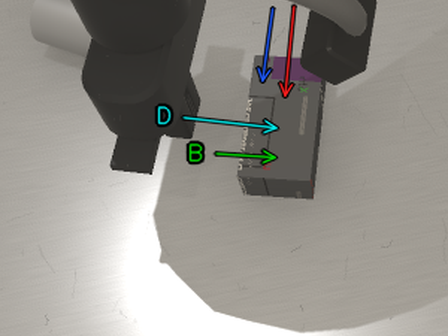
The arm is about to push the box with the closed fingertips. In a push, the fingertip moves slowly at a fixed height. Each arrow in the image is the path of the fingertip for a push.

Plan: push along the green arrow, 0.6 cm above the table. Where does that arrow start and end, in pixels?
From (216, 153) to (275, 157)

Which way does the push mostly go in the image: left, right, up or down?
right

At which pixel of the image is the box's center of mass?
(283, 126)

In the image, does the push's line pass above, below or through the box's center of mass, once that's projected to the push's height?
Below it

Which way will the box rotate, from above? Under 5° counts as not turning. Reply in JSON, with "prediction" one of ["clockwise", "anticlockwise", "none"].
{"prediction": "anticlockwise"}
